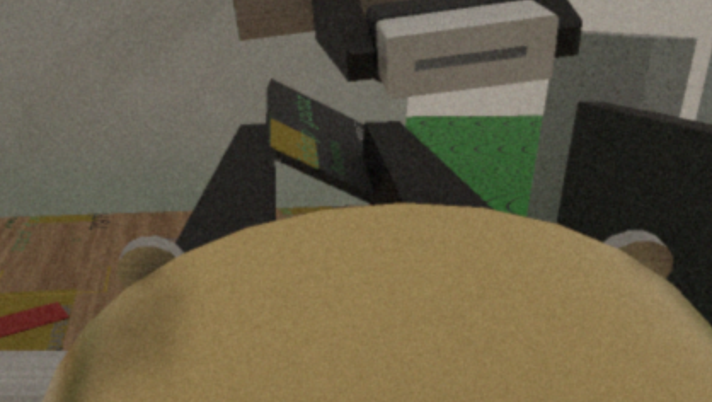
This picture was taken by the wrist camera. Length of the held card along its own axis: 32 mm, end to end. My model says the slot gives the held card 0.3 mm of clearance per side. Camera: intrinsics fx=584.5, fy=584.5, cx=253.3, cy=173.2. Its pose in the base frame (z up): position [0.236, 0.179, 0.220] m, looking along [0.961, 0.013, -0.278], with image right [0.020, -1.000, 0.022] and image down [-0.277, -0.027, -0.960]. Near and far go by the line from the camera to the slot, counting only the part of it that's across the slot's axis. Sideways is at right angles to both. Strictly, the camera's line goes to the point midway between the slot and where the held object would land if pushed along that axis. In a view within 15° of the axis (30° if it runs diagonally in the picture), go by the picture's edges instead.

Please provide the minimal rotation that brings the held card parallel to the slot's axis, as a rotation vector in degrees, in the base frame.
[0, -1, 0]
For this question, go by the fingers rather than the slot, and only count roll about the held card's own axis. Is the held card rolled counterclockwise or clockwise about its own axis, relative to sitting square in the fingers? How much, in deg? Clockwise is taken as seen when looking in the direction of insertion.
Clockwise, 29°
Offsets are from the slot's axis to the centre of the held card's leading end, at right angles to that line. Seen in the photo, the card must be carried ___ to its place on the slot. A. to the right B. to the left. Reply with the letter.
A
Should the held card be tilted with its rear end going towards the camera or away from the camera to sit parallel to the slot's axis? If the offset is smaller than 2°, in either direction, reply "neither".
neither
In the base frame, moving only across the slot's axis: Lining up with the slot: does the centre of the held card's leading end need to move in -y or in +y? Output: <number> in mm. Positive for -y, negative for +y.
34
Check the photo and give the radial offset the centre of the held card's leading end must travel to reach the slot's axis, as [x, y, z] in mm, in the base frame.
[-1.8, -34.1, 7.5]
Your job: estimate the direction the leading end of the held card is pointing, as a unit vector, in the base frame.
[0.97, 0.00, 0.23]
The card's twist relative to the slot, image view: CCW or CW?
CW
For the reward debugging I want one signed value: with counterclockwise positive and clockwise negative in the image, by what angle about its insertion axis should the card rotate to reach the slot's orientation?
35°
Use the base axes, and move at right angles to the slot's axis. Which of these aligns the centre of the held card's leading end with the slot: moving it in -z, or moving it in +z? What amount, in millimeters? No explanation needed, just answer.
+z, 8 mm
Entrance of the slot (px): [470, 58]
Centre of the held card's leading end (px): [318, 106]
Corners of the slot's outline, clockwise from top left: [414, 60], [527, 45], [526, 56], [414, 71]
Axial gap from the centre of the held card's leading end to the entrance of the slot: 11 mm
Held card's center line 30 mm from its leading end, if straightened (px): [331, 176]
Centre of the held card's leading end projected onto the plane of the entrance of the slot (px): [315, 87]
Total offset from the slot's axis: 35 mm
